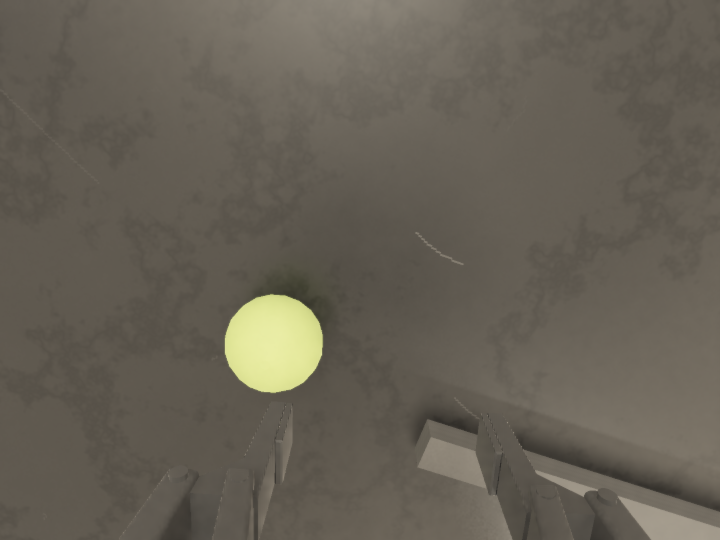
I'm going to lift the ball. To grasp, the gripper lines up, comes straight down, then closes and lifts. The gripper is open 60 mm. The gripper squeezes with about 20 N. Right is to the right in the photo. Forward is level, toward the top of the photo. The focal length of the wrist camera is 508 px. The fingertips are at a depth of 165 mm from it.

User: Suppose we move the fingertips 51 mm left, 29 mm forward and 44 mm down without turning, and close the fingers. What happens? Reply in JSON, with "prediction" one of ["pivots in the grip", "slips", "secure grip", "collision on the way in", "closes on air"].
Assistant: {"prediction": "slips"}
